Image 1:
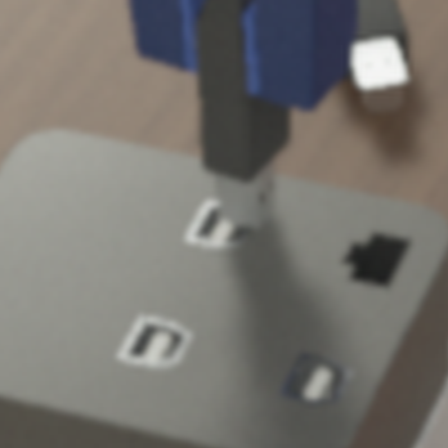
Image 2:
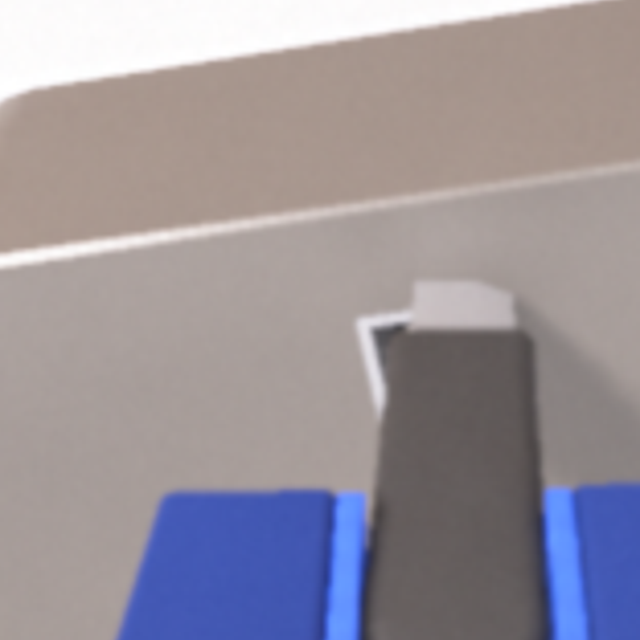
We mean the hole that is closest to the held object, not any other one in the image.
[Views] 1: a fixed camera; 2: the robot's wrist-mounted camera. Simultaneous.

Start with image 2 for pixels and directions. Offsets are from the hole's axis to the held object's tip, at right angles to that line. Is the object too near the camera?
Yes

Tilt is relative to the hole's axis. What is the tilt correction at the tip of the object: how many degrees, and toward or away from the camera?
5° toward the camera

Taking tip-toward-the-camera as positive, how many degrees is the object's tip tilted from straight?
-5 degrees

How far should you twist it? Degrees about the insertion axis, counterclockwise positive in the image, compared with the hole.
+9

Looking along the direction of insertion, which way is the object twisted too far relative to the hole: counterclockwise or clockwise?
clockwise

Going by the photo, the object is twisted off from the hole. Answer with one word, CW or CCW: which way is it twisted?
CW

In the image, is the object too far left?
No

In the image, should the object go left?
Yes
